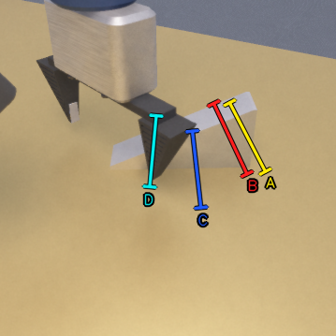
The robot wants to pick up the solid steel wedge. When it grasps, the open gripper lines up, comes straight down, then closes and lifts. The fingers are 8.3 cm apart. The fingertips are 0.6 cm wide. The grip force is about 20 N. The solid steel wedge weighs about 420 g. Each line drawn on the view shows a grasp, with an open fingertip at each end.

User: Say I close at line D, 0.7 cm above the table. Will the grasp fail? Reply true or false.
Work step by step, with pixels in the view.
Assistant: Open fingertips: (149, 186) and (156, 115)
Way in: clear.
The fingers overlap it by 1.1 cm from their tips.
Width at the pads: 2.3 cm
Once gripped, the pads press on it head-on.
Weight: about 420 g
Center of mass: (200, 139), 3.1 cm horizontally from the middle of where it's gripped
The pads can hold that.
Answer: false
